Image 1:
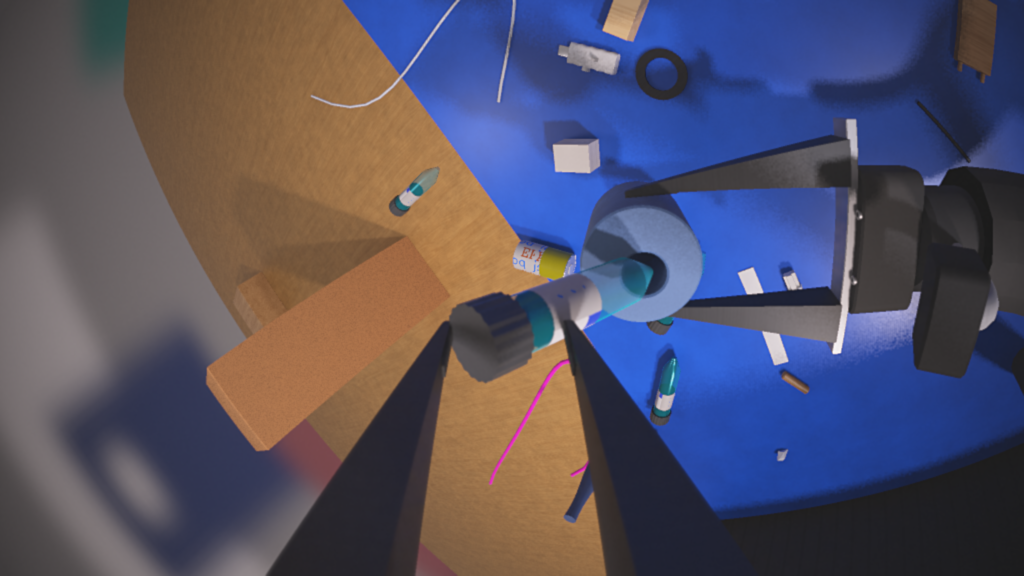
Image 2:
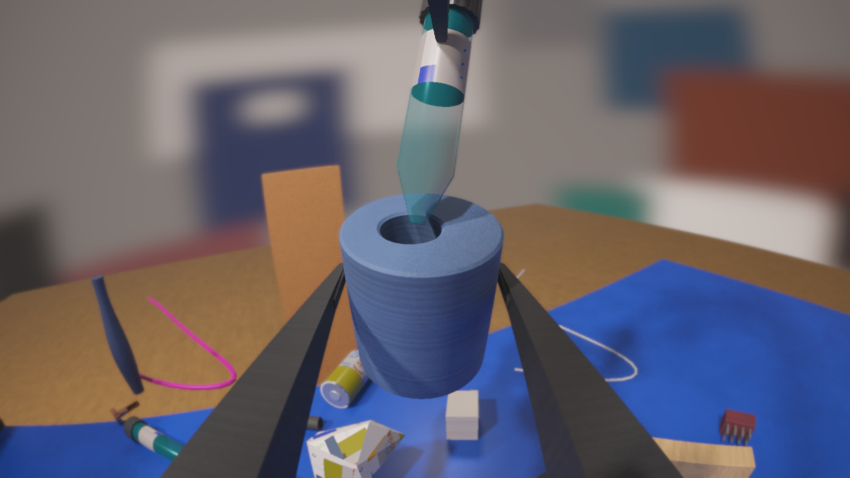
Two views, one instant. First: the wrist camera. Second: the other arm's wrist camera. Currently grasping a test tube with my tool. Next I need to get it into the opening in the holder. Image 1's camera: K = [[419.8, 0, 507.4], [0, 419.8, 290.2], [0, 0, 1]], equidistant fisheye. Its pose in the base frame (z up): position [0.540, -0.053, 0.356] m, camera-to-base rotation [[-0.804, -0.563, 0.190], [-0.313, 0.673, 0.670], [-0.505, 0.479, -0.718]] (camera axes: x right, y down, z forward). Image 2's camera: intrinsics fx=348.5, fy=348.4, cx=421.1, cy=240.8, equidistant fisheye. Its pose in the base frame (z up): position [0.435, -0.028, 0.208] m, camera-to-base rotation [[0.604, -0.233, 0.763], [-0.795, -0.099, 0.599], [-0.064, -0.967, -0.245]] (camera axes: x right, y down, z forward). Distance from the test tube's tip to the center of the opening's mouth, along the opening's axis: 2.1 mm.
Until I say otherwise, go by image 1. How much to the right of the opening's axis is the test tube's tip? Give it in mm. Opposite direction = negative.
2

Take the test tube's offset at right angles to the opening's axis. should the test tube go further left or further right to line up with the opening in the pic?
further left

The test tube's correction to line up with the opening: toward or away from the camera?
Away

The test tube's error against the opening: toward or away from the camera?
Toward

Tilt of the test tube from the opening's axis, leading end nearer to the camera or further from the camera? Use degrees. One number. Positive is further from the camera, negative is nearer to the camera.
12

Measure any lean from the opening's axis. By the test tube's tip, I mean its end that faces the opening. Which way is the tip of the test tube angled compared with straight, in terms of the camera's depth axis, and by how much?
Away from the camera, 12°

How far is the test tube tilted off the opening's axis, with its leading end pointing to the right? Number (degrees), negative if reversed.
33

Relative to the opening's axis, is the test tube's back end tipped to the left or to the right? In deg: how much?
33° left
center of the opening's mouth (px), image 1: (644, 274)
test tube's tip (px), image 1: (648, 271)
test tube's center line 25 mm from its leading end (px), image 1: (617, 284)
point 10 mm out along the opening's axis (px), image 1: (645, 283)
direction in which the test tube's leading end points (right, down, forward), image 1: [0.76, -0.25, 0.60]
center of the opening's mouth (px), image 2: (410, 226)
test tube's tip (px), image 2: (417, 223)
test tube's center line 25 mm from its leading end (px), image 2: (428, 155)
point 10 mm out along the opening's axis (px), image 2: (410, 200)
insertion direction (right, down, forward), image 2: [0.00, 0.85, 0.52]
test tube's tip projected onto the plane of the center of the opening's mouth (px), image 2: (417, 229)
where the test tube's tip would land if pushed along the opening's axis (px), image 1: (648, 269)
